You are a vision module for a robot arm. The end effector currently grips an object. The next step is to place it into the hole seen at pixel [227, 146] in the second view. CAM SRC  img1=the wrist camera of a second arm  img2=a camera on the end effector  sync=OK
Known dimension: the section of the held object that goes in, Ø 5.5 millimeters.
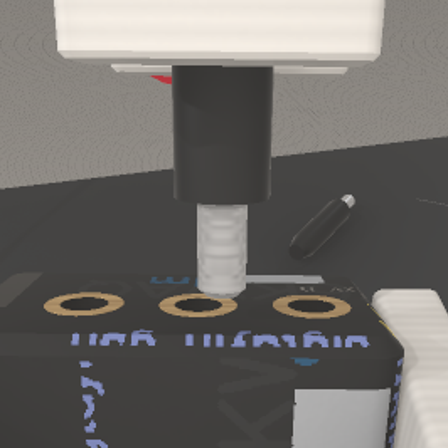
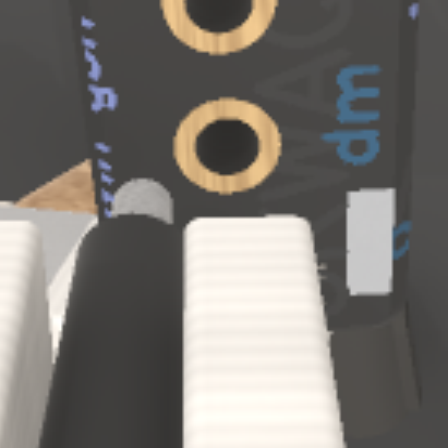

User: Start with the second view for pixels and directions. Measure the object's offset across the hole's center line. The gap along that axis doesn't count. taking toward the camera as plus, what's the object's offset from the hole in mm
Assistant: -3.7 mm

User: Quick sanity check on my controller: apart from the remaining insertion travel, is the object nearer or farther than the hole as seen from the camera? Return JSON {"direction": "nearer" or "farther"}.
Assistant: {"direction": "farther"}

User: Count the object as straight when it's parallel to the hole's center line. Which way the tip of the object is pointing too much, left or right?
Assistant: It points too much to the right.

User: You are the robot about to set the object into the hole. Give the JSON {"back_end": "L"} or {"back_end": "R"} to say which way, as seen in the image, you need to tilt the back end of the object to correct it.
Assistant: {"back_end": "R"}

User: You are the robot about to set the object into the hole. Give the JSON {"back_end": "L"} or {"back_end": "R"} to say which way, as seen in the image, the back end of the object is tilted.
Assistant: {"back_end": "L"}

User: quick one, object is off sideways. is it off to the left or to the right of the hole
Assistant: to the left

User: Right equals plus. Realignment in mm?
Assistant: 7.9 mm
